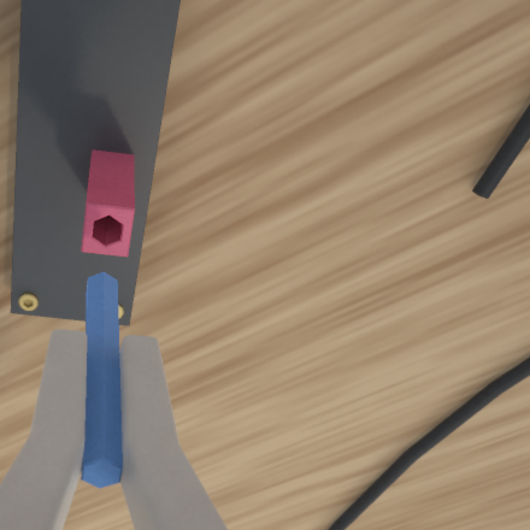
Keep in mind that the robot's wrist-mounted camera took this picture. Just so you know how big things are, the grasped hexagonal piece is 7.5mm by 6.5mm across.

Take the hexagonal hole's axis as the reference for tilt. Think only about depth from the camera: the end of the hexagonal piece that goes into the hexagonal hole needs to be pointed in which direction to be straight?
Away from the camera

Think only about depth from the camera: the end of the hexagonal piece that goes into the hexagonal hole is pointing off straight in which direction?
Toward the camera

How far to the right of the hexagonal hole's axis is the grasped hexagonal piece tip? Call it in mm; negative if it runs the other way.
-0.5

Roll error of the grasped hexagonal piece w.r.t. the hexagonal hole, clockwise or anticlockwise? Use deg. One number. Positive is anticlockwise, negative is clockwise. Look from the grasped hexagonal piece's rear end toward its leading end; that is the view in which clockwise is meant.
0

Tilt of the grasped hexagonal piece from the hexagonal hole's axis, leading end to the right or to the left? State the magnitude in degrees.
2 degrees left

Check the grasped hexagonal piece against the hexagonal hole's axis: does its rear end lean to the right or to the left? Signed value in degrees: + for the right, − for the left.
2

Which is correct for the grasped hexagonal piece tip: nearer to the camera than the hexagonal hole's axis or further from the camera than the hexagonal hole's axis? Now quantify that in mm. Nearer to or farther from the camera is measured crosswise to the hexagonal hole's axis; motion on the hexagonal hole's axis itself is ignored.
4.9 mm further

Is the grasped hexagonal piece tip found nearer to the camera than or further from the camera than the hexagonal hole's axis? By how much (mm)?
4.9 mm further

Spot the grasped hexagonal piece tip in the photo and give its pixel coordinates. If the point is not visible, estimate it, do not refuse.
(101, 285)

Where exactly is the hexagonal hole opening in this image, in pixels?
(107, 231)

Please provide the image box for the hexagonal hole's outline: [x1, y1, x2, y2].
[92, 216, 122, 245]

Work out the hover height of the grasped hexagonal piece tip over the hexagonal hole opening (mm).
16.4

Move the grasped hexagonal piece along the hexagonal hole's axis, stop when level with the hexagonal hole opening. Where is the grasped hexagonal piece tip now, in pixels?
(103, 250)

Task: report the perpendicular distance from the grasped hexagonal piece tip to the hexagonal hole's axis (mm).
5.0
